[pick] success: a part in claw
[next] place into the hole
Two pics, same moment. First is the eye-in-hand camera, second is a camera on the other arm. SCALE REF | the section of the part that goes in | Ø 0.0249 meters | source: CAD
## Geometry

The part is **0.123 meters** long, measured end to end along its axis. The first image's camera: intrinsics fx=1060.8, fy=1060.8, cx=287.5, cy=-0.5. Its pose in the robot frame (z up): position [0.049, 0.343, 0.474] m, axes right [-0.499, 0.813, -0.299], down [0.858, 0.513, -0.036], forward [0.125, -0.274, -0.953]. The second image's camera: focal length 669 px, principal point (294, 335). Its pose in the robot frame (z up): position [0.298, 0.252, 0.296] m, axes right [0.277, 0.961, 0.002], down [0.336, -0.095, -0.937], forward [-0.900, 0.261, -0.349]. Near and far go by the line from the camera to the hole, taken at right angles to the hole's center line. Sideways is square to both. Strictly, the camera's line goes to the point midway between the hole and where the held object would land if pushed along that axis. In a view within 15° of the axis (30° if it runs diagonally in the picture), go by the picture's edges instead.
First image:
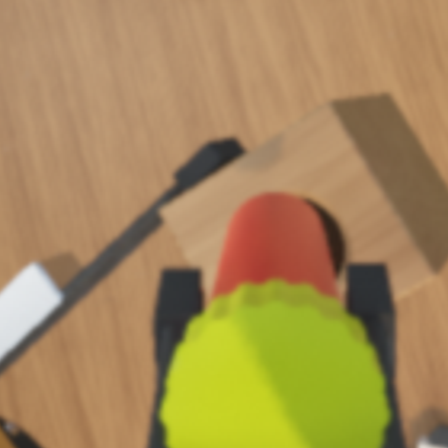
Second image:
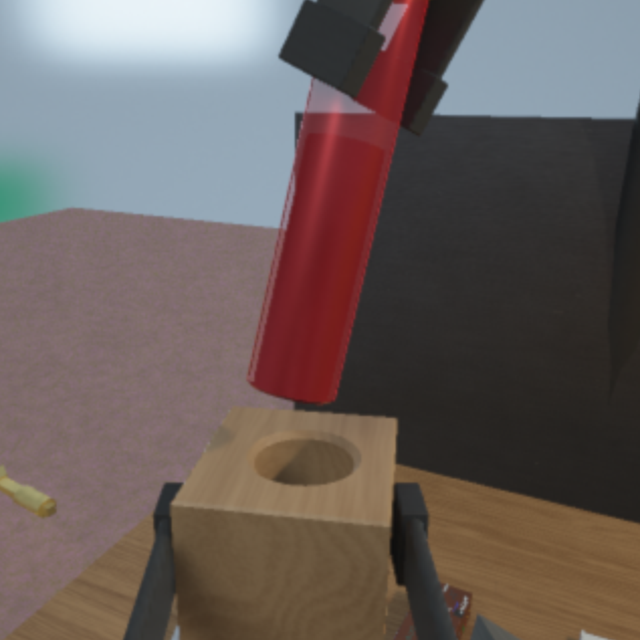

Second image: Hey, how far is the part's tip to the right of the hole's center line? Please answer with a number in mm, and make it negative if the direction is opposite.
-3.9
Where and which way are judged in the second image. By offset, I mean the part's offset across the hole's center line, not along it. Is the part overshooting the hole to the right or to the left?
left
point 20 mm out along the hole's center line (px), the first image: (272, 262)
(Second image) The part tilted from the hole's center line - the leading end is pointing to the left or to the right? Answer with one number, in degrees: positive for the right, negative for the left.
-12
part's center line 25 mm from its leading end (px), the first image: (275, 261)
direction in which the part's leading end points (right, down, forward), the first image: [-0.01, 0.03, 1.00]
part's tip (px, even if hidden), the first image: (275, 240)
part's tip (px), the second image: (290, 391)
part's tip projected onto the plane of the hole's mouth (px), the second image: (290, 449)
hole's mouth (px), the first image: (293, 249)
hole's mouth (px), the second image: (304, 455)
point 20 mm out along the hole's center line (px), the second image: (304, 389)
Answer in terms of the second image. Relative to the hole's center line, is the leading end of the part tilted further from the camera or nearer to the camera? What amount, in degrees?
nearer, 11°
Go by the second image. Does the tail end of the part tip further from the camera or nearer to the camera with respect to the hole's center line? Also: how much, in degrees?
further, 11°
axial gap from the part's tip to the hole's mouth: 17.7 mm
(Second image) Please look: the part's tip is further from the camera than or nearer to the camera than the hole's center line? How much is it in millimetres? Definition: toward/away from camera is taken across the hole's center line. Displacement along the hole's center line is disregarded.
further, 3.6 mm
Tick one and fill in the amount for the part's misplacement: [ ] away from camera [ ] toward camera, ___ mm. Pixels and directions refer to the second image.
Away from camera, 3.6 mm
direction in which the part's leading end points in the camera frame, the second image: [-0.22, 0.97, 0.12]
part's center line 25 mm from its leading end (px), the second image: (310, 303)
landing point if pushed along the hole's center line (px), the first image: (293, 229)
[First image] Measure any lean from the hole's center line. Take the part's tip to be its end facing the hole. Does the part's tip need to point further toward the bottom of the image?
Yes
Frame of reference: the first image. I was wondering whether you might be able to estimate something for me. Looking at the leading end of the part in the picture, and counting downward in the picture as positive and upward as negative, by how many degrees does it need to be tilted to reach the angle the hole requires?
+10°
